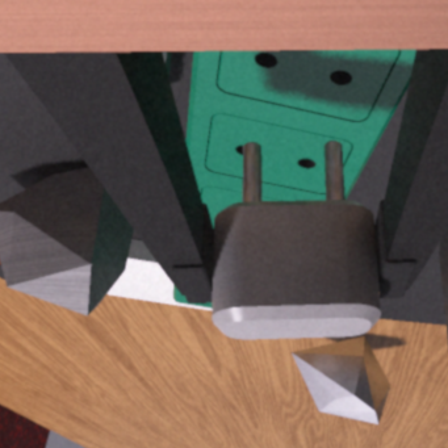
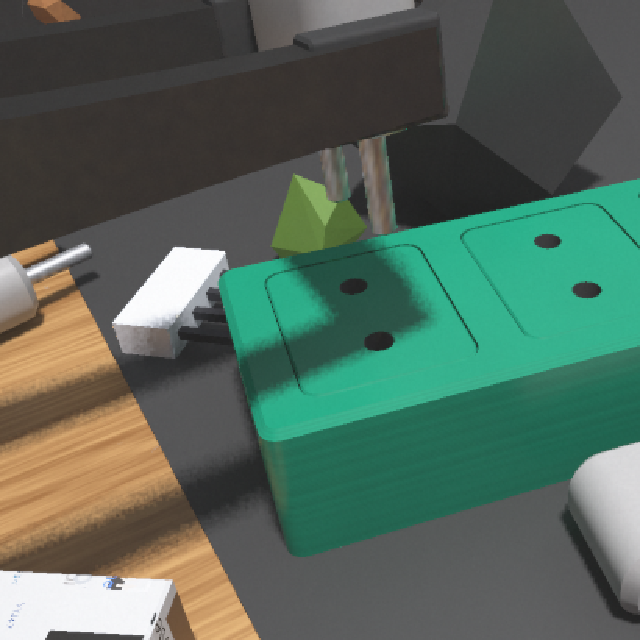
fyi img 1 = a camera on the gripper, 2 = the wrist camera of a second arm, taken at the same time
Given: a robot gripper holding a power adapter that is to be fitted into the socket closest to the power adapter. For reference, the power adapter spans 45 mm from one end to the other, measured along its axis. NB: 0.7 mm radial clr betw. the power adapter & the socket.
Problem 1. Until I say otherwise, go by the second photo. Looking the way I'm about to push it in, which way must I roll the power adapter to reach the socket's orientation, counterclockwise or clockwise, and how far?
Clockwise, 11°.
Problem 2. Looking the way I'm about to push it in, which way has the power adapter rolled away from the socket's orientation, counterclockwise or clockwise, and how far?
Counterclockwise, 11°.
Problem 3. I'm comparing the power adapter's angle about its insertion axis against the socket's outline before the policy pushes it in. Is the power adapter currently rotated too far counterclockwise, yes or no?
Yes.
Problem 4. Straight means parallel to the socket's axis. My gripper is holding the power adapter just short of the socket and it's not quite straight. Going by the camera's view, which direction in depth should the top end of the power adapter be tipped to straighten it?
Toward the camera
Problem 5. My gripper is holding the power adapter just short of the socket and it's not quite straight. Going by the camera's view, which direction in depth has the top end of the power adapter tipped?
Away from the camera
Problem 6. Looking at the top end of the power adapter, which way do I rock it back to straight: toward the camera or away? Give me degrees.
Toward the camera, 8°
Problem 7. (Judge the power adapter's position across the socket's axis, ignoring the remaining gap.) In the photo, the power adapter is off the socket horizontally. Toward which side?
The right side
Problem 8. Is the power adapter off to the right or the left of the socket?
It's off to the right.
